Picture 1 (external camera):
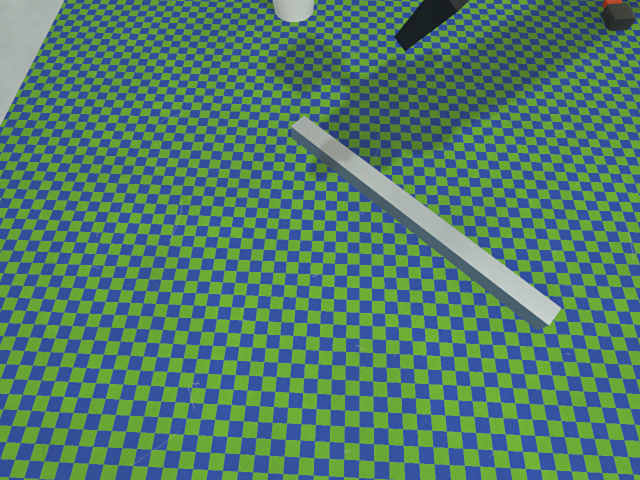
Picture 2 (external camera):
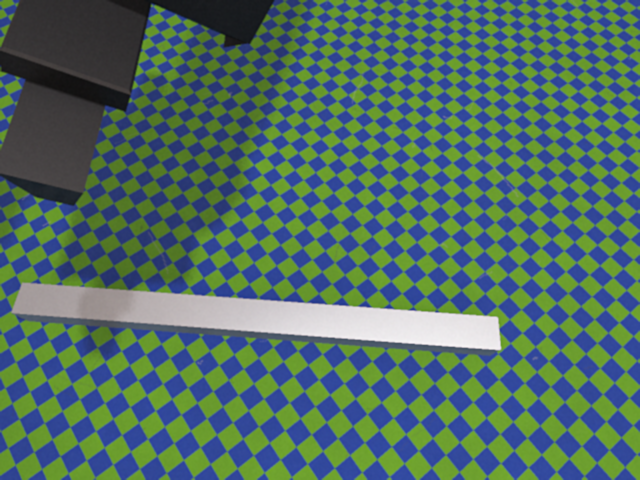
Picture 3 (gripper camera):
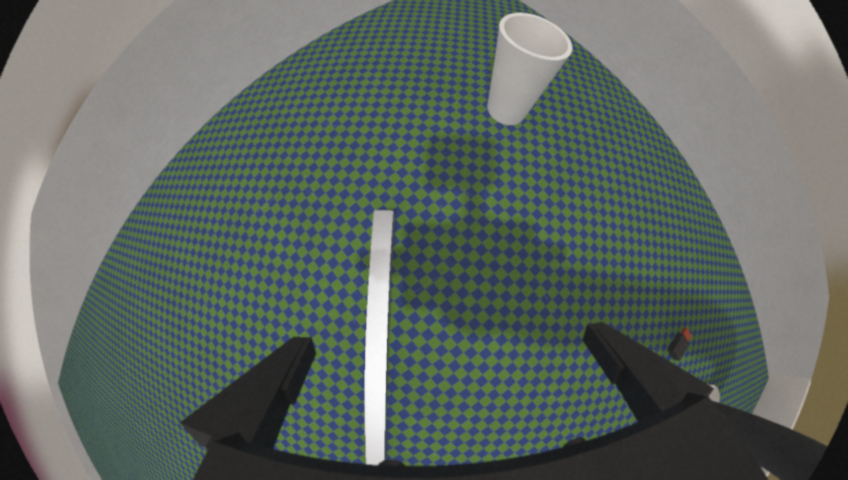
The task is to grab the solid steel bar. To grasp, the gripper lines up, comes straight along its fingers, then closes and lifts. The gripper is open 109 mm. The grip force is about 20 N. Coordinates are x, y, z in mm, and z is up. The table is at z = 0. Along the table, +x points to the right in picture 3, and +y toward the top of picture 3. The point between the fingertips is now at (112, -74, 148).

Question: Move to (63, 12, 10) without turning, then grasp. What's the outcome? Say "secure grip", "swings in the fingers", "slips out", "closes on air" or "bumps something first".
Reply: swings in the fingers

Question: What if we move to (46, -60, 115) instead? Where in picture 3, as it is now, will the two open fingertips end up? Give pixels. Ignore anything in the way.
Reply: (235, 298) and (424, 302)

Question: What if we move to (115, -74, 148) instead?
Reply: (322, 345) and (590, 330)
